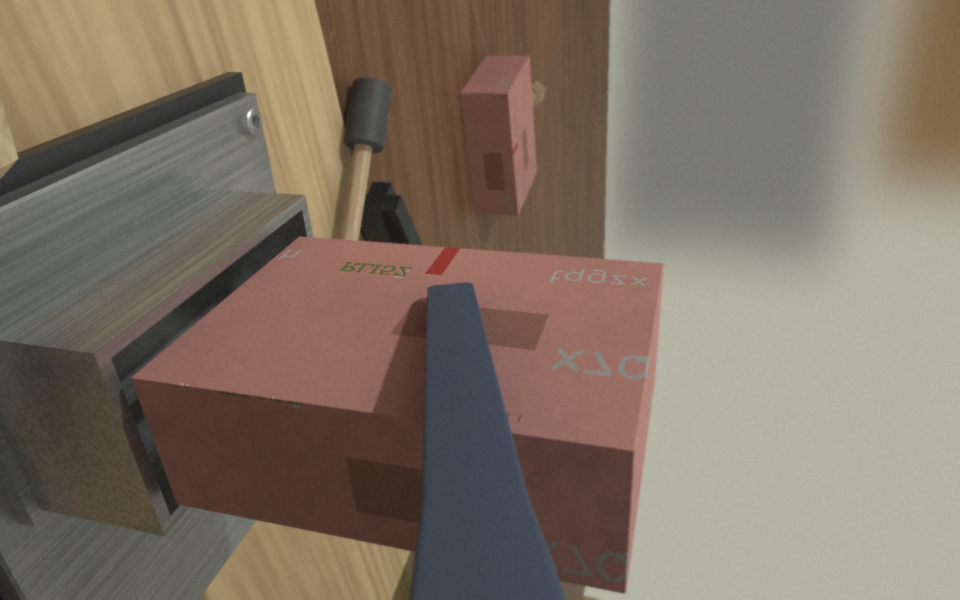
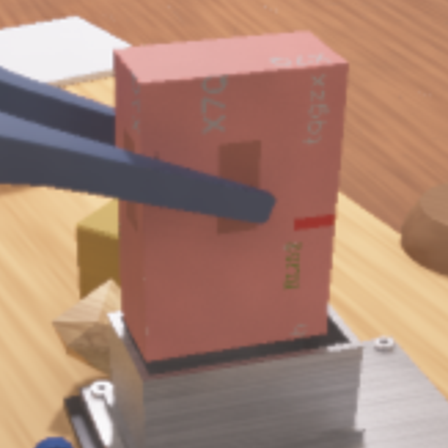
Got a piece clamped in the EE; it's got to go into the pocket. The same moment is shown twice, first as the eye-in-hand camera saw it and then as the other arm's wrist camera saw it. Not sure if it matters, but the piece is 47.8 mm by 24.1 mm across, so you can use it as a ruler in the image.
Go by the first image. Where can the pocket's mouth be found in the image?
(243,344)

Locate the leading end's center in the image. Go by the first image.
(244,355)

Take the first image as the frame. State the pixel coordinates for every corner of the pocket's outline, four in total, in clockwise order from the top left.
(111,358), (302,209), (326,336), (170,515)

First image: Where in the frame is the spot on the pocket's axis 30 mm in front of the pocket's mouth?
(398,364)

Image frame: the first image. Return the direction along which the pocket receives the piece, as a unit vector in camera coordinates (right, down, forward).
[-0.96, -0.09, 0.27]

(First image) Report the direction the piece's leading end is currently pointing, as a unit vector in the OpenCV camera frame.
[-0.96, -0.09, 0.27]

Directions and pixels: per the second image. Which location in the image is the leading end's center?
(222,324)

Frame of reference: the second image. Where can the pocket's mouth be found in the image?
(233,329)

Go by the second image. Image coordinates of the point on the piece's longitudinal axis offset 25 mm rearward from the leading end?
(224,236)

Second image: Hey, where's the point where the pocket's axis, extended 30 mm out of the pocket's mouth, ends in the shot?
(236,223)

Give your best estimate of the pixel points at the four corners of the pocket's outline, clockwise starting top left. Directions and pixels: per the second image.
(118,316), (308,288), (352,342), (149,375)

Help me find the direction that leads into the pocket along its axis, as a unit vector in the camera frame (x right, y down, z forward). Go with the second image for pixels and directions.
[-0.01, 0.80, 0.60]

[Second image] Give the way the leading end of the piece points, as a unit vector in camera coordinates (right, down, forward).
[-0.01, 0.80, 0.60]

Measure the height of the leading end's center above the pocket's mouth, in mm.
2.0 mm

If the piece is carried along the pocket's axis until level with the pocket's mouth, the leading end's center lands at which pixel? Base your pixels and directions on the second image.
(222,331)

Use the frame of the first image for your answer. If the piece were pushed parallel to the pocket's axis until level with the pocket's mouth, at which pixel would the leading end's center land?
(234,354)

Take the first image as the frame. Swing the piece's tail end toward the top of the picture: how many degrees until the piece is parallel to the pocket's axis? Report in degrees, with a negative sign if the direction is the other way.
0

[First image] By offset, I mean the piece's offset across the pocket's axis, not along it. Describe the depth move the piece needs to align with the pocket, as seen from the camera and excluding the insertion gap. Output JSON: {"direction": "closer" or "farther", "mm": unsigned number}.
{"direction": "farther", "mm": 2.4}

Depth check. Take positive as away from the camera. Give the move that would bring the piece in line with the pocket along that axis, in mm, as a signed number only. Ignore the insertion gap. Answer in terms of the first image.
+2.4

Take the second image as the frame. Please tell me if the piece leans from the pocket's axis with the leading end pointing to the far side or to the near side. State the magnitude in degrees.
0°
